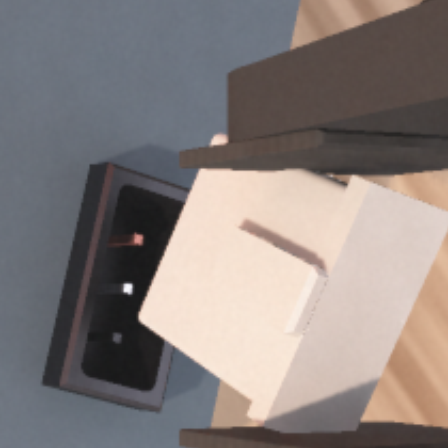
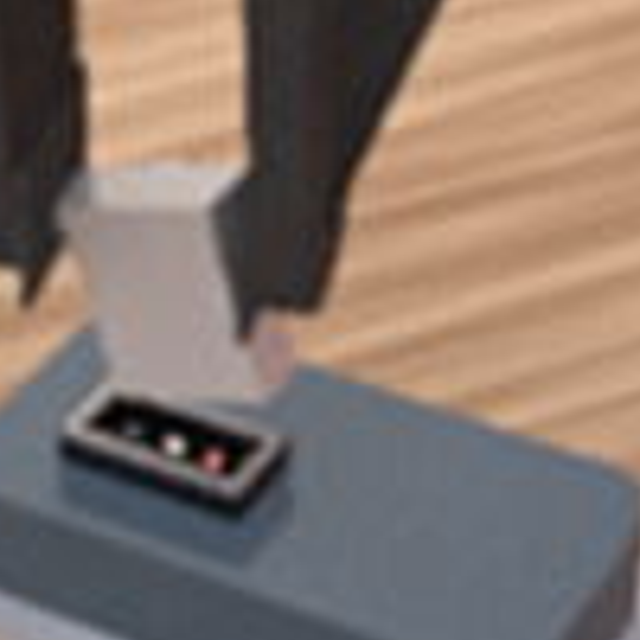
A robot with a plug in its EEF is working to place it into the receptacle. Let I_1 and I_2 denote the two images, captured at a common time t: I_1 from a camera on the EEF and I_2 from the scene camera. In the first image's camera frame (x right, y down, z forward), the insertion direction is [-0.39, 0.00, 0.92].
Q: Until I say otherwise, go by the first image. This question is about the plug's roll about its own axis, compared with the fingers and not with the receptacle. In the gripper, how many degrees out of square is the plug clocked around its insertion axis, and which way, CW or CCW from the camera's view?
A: 16° CW
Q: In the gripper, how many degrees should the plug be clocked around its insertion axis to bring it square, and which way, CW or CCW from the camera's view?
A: 16° CCW
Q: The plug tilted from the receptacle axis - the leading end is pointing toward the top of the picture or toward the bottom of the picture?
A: up
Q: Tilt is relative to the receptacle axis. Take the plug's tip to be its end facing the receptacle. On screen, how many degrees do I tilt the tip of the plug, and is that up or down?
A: 18°, down
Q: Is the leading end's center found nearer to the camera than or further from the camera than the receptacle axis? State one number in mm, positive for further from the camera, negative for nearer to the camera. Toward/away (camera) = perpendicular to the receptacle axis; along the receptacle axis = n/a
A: 1.7
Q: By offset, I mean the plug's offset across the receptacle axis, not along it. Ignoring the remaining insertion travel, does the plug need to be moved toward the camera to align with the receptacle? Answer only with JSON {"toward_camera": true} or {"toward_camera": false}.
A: {"toward_camera": true}
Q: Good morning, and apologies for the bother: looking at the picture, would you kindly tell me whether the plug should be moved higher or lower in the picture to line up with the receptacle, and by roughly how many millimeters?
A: Lower, by 3.7 mm
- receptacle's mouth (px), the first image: (137, 288)
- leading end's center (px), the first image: (208, 238)
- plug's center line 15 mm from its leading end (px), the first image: (318, 298)
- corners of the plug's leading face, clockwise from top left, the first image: (213, 130), (283, 156), (204, 341), (134, 319)
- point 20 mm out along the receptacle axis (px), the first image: (291, 285)
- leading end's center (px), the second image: (209, 380)
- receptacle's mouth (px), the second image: (173, 433)
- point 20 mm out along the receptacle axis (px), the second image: (172, 250)
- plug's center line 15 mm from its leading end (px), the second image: (160, 233)
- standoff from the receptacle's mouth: 7.9 mm
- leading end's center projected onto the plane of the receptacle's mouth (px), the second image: (209, 450)
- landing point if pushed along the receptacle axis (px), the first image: (153, 242)
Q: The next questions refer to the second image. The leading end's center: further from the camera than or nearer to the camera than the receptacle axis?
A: nearer
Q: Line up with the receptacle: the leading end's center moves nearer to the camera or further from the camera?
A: further
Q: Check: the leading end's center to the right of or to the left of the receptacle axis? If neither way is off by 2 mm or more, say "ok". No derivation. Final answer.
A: right
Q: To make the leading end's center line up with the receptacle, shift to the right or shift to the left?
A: left
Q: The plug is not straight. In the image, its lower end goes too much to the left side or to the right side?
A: right
